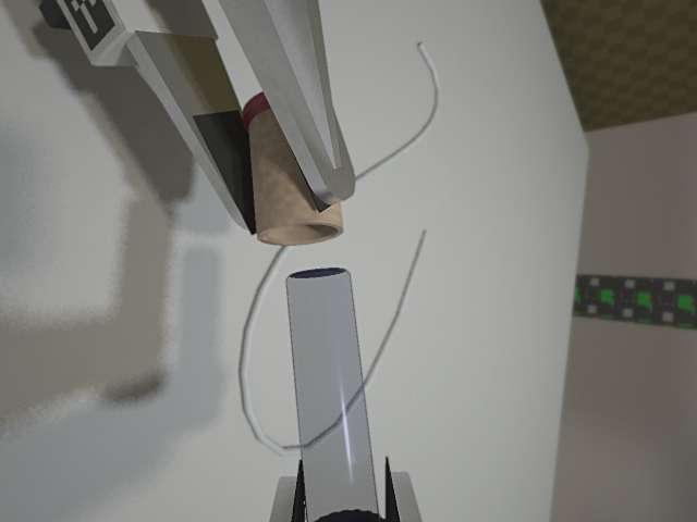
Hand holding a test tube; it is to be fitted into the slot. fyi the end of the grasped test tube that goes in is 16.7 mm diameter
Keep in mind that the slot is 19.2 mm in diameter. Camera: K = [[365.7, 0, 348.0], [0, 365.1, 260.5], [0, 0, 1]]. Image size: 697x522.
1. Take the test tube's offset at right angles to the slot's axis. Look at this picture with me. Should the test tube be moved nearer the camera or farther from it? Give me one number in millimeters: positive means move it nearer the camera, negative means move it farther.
-4.8 mm
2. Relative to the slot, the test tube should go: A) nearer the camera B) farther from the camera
B
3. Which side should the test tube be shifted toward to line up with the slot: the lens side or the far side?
the far side
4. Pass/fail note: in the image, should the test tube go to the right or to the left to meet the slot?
To the left
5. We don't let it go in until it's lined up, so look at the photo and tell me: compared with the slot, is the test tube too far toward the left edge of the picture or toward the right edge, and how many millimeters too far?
Toward the right edge, 3.4 mm
